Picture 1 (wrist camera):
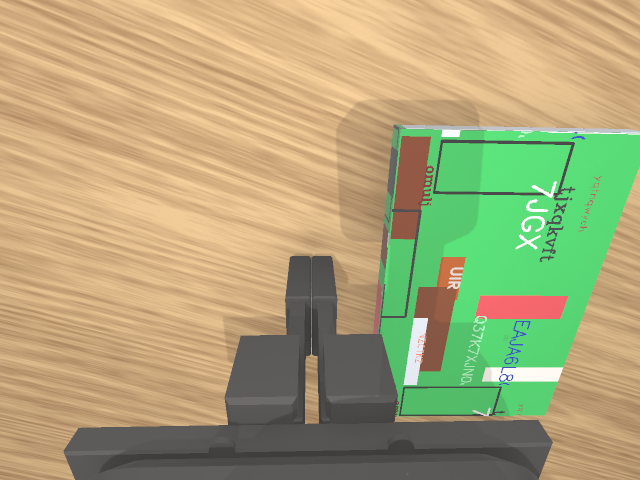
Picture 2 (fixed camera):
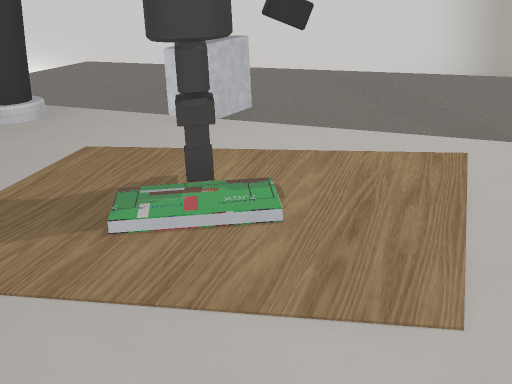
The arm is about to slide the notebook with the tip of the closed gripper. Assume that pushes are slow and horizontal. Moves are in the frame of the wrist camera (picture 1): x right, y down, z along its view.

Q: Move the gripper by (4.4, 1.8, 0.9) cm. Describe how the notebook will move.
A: It slides, and turns counterclockwise by about 10° (seen from above).
